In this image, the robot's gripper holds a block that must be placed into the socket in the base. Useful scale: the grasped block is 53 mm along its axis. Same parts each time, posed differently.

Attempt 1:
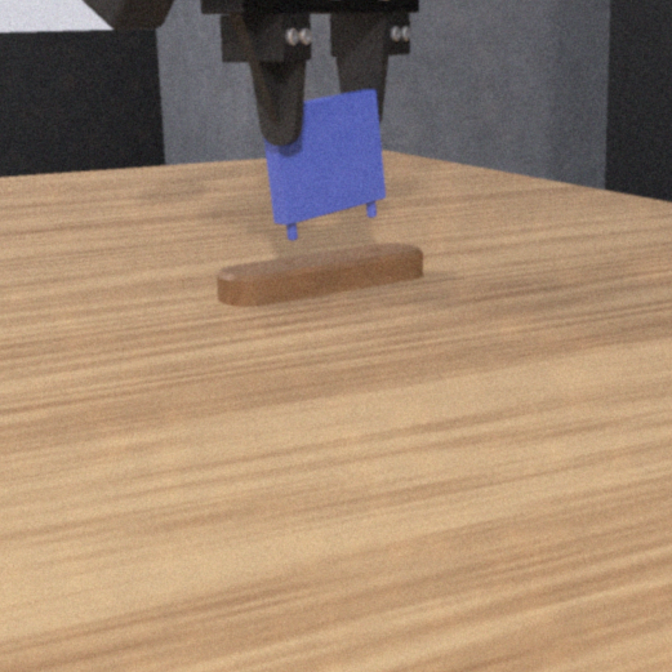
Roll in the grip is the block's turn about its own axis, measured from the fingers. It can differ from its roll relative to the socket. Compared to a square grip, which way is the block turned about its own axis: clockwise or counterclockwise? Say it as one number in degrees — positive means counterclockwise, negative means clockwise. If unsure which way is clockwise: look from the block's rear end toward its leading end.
-16
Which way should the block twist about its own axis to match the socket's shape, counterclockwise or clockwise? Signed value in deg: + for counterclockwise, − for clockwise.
-7
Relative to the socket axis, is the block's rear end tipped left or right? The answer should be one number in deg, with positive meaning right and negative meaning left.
-4

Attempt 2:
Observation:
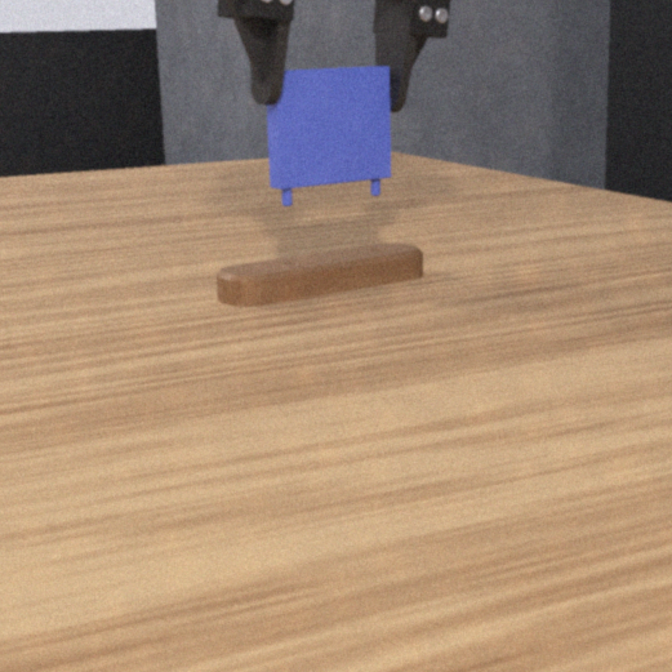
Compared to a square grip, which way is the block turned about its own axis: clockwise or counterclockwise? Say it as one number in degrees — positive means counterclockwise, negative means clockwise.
0
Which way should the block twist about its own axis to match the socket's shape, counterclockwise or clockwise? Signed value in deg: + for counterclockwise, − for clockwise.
0
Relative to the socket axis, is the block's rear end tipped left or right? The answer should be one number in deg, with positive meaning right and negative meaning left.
0

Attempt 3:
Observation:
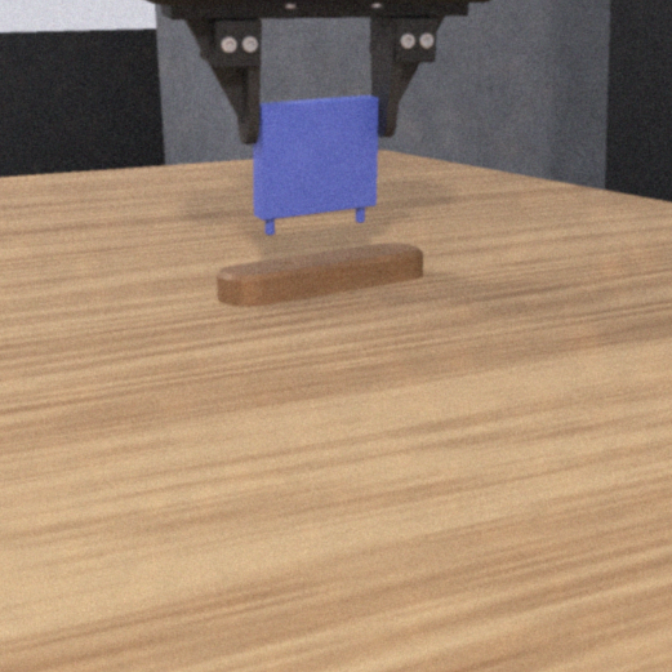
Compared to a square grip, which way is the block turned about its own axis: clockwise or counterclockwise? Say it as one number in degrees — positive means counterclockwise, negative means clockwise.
11
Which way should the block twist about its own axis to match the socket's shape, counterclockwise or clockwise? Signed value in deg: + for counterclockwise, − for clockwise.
3
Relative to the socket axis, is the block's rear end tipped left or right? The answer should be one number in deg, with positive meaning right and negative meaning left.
2

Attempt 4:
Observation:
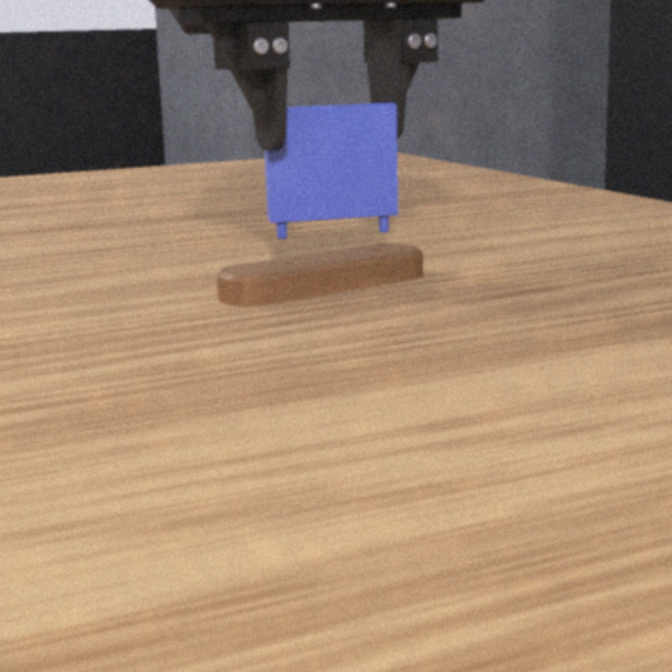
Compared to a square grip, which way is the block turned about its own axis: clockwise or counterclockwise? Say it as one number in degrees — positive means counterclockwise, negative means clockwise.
-21
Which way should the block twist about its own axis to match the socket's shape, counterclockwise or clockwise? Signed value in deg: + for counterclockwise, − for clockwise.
21
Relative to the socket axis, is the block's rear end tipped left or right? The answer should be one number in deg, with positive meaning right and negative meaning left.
0

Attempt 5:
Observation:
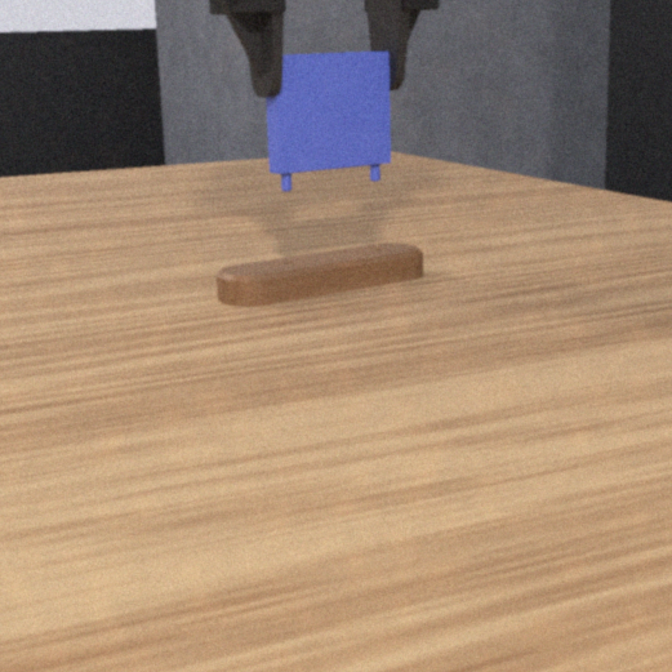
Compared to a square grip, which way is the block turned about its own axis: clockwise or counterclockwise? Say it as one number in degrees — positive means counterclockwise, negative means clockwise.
0
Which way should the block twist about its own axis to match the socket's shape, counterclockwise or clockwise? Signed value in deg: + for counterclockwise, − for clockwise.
0
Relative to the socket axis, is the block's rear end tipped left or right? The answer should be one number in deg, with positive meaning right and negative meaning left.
0

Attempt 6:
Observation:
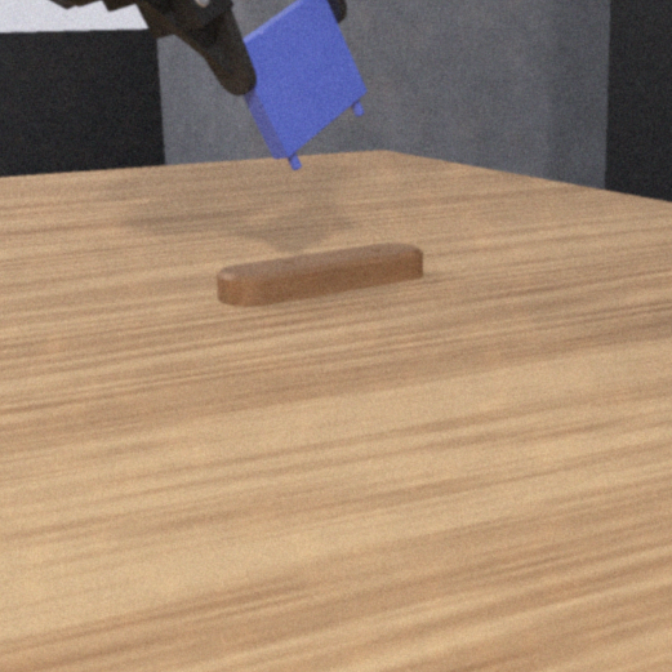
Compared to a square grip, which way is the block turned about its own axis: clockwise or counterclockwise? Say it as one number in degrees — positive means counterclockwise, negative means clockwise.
0
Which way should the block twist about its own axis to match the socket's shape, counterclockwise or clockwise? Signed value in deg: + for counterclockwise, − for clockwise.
-15
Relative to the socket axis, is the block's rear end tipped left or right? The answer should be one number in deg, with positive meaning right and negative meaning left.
-23

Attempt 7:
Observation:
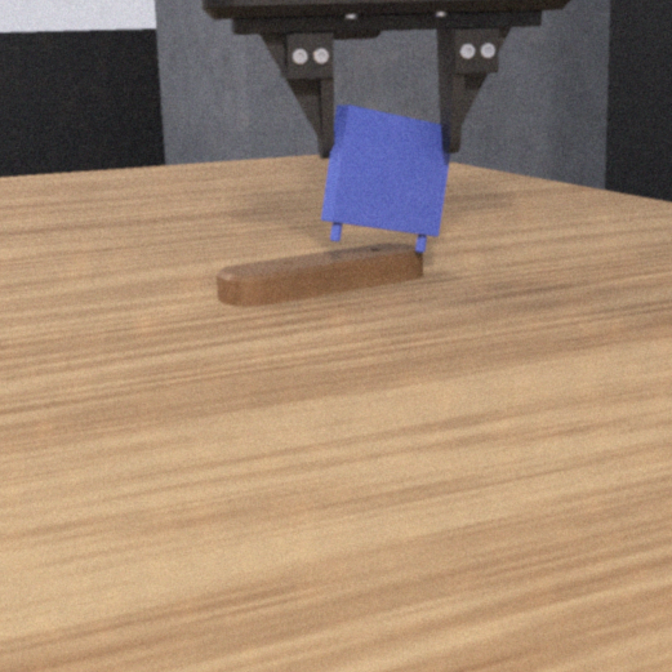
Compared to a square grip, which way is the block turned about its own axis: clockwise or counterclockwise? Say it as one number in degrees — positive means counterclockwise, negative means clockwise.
25
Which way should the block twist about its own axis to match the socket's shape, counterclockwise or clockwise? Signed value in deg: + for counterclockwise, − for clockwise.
-1
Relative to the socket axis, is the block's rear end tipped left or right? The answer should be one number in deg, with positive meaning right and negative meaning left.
10
